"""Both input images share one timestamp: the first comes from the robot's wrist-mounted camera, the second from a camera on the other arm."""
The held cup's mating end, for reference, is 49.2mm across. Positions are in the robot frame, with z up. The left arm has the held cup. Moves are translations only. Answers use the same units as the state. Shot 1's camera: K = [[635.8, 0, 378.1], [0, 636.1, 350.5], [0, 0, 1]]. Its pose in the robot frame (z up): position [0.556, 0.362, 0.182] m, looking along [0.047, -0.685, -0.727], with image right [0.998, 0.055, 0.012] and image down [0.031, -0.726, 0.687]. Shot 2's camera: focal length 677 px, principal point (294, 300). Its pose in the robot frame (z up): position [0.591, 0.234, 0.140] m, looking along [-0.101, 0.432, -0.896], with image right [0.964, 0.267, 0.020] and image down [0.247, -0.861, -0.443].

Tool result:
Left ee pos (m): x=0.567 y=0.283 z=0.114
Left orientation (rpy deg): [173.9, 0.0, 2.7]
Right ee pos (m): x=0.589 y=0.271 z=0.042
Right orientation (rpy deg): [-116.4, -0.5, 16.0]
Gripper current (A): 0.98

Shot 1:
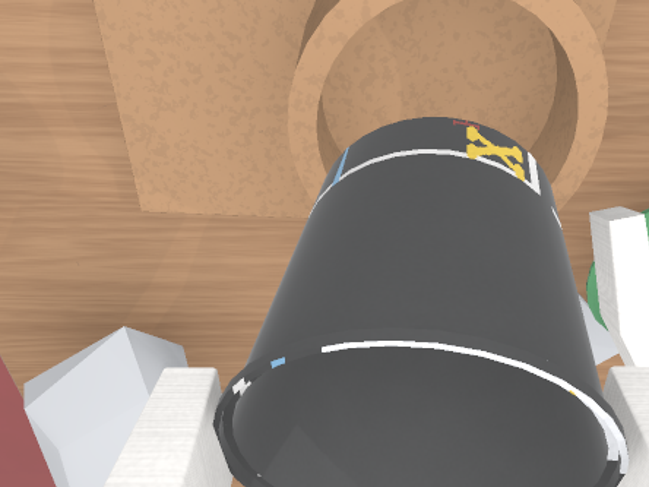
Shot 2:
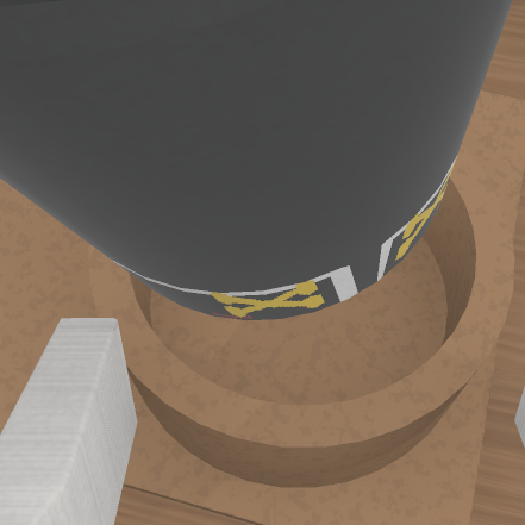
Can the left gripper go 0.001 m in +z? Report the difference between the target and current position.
x=0.000 y=0.000 z=0.001

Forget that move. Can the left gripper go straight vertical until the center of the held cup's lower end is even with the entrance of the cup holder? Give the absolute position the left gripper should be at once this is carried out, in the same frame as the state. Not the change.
x=0.567 y=0.283 z=0.084
